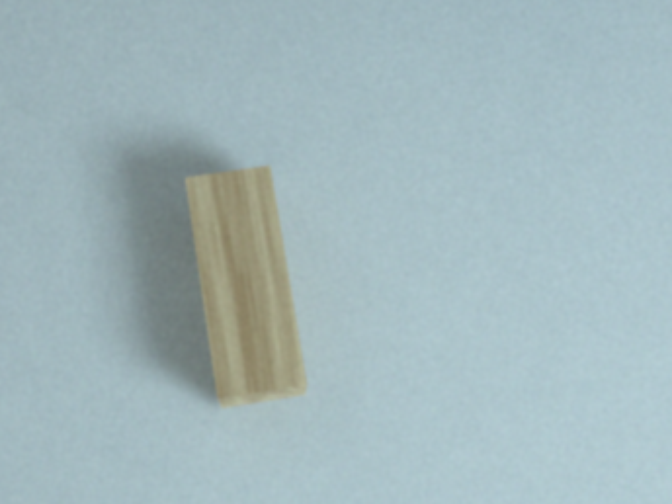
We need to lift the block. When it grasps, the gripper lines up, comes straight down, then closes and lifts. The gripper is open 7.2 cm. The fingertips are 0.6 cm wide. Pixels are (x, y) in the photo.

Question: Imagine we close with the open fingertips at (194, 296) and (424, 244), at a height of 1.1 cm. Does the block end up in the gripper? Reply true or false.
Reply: true
